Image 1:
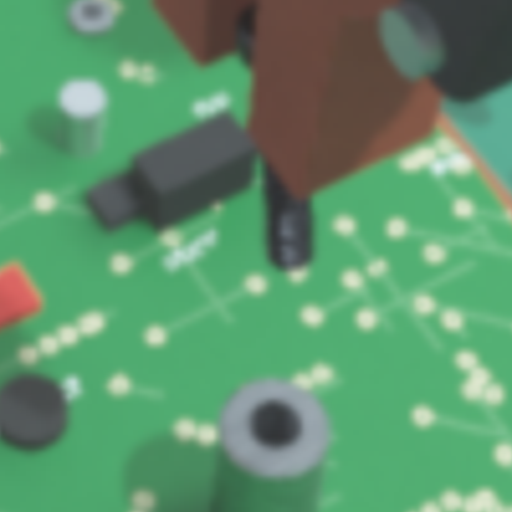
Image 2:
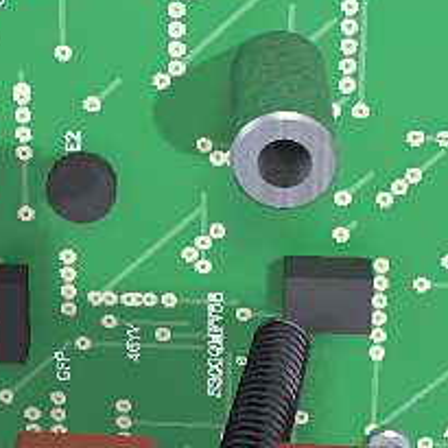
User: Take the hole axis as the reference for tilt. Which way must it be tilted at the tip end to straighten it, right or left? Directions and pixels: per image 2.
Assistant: left
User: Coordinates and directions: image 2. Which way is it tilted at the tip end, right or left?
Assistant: right
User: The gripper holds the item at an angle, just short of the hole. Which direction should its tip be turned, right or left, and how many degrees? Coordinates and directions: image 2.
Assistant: Left, 11.8 degrees
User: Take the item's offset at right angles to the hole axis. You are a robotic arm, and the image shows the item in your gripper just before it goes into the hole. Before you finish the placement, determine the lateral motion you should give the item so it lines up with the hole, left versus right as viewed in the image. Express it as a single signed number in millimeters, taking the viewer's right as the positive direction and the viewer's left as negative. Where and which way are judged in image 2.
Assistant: +0.8 mm
